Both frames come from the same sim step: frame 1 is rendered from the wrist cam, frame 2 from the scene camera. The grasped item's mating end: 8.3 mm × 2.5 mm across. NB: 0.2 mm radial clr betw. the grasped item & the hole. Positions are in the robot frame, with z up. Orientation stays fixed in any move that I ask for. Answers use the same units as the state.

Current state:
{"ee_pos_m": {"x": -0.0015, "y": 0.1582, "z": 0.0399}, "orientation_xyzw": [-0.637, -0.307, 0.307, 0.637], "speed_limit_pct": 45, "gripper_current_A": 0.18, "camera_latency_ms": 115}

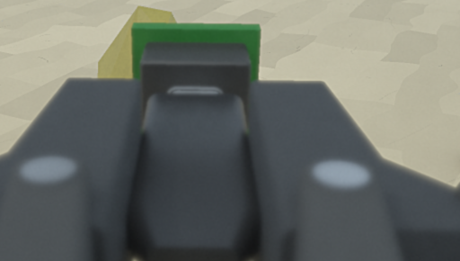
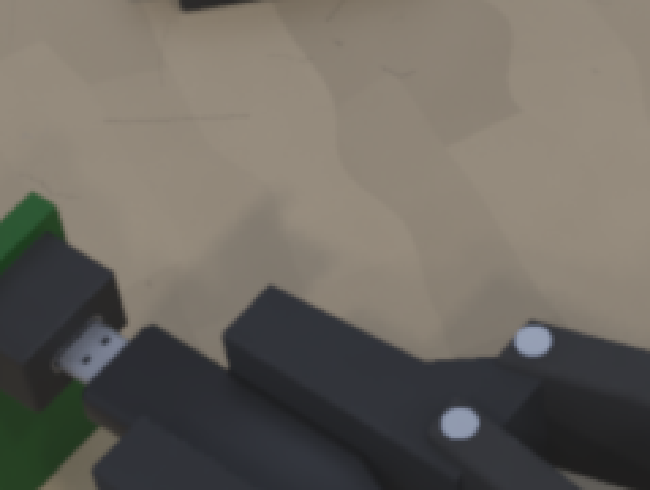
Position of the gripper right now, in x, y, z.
{"x": -0.0015, "y": 0.1582, "z": 0.0399}
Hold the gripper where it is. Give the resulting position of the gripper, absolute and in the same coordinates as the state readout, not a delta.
{"x": -0.0015, "y": 0.1582, "z": 0.0399}
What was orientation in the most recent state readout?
[-0.637, -0.307, 0.307, 0.637]
